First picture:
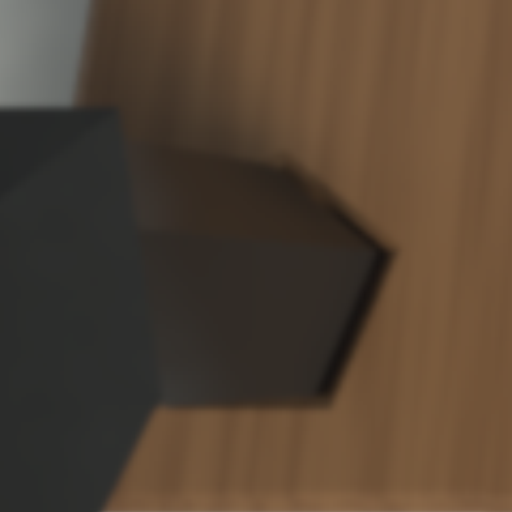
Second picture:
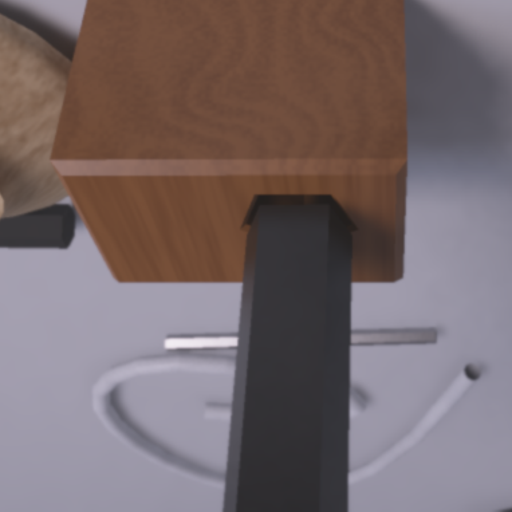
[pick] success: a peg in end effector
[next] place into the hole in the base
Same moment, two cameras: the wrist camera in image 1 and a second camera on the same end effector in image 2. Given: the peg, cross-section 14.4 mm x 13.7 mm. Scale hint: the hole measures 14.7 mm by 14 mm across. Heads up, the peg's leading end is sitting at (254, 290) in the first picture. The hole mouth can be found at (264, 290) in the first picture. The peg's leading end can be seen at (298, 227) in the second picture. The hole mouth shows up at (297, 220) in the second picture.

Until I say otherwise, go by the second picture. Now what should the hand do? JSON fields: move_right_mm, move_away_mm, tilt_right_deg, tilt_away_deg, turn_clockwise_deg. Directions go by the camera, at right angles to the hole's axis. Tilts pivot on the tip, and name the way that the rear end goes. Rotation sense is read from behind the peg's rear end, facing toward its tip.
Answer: {"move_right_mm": -0.1, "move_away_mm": 0.0, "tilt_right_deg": 0, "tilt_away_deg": 0, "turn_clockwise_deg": 0}
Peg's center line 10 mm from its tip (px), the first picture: (180, 287)
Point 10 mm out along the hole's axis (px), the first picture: (190, 287)
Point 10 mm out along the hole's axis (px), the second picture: (294, 289)
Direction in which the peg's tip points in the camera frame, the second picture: [0.01, -0.82, 0.58]
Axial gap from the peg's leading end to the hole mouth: 1 mm
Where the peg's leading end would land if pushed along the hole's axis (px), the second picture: (298, 220)
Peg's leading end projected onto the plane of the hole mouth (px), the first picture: (262, 290)

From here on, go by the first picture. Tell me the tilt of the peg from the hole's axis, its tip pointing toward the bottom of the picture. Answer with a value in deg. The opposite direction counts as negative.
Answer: 0.1
